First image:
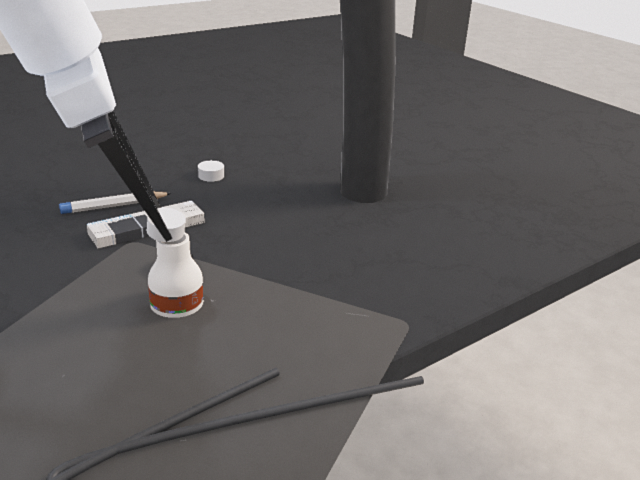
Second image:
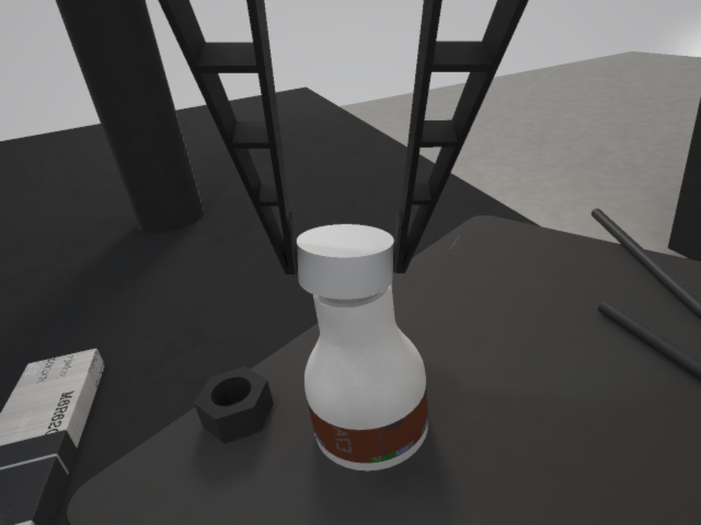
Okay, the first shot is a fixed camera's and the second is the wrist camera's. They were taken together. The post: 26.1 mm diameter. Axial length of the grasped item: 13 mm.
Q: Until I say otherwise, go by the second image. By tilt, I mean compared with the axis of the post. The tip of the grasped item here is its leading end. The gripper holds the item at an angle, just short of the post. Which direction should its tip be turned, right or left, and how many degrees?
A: Right, 7.2 degrees

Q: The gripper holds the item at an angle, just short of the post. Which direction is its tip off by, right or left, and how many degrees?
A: Left, 7.2 degrees

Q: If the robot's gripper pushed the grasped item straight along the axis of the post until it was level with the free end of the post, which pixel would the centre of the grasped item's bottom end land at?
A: [347, 294]

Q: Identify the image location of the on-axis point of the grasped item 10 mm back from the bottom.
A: [345, 249]

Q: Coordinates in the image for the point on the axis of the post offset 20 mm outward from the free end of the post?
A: [343, 231]

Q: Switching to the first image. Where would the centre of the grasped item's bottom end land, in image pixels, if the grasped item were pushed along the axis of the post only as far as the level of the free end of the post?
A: [165, 237]

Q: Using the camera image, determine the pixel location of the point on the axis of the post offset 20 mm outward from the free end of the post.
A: [171, 215]

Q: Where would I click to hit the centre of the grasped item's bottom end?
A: [165, 231]

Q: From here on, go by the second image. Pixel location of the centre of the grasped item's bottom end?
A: [345, 278]

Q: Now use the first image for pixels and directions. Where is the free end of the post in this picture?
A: [172, 237]

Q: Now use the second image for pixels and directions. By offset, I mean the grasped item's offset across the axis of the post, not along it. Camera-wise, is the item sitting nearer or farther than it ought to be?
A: nearer

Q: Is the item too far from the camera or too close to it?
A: Too close to the camera, by 5.0 mm.

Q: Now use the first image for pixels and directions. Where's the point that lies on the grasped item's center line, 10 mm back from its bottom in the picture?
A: [166, 221]

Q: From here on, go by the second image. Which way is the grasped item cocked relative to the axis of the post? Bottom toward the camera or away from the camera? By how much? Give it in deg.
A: Toward, 6.1°

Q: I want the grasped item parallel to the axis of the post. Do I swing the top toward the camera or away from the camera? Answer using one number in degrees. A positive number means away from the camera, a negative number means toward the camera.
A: -6.1

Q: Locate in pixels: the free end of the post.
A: [351, 285]

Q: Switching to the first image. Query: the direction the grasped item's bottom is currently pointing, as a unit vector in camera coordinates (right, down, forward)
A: [-0.20, 0.81, 0.55]
